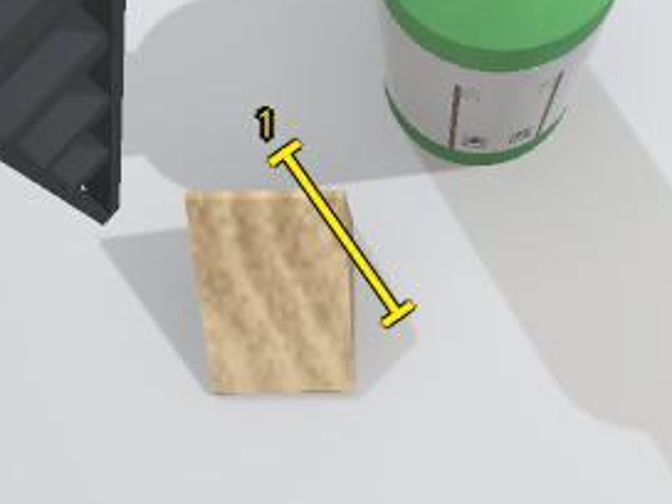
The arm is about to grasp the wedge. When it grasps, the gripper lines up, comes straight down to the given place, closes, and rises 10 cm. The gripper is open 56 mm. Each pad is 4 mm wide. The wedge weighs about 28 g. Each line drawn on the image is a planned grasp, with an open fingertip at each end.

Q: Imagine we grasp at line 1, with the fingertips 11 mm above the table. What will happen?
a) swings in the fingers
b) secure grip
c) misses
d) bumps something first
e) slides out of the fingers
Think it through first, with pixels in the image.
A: Open fingertips: (284, 152) and (397, 314)
Way in: clear.
The fingers overlap it by 31 mm from their tips.
They meet a corner or a slope.
That's too steep for friction to hold.
Answer: e
